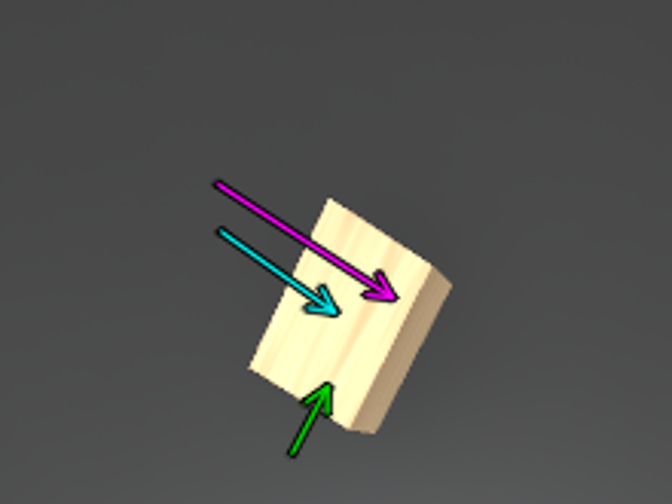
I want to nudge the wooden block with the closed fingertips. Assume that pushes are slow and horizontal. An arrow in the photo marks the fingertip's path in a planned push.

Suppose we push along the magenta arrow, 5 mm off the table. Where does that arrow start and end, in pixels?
From (217, 184) to (392, 297)

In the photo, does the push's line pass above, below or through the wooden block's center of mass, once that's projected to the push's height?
Above it

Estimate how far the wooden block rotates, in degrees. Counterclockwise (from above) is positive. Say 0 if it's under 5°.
-50
